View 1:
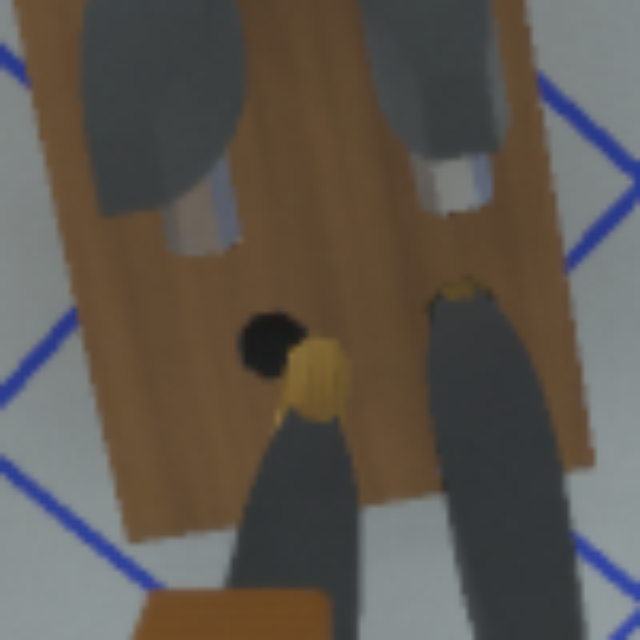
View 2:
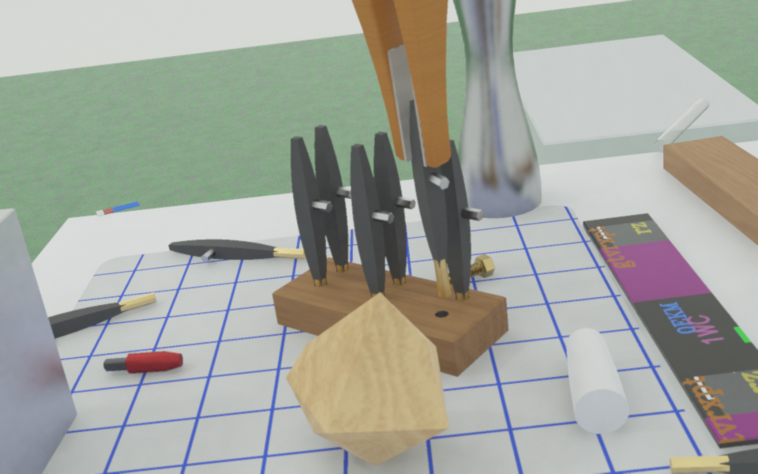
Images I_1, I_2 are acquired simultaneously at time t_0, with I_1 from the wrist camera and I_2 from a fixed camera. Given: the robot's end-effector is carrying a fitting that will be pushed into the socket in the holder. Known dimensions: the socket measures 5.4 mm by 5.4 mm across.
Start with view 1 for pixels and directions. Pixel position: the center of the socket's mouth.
(273, 345)
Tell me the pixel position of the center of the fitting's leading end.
(317, 366)
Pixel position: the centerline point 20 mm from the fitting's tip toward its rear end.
(303, 465)
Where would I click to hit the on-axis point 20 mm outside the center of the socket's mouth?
(269, 436)
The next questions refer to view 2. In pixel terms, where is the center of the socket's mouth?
(441, 314)
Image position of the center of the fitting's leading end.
(445, 295)
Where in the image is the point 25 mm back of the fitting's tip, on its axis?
(436, 240)
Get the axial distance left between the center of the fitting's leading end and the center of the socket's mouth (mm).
7
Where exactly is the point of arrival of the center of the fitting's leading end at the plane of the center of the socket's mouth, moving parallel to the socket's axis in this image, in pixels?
(446, 310)
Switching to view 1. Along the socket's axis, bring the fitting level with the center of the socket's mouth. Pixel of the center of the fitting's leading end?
(317, 337)
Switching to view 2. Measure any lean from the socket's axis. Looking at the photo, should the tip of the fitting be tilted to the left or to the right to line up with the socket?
To the left.
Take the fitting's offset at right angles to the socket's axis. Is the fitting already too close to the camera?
No
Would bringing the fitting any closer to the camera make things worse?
No
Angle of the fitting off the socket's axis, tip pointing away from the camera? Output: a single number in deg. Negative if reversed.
3
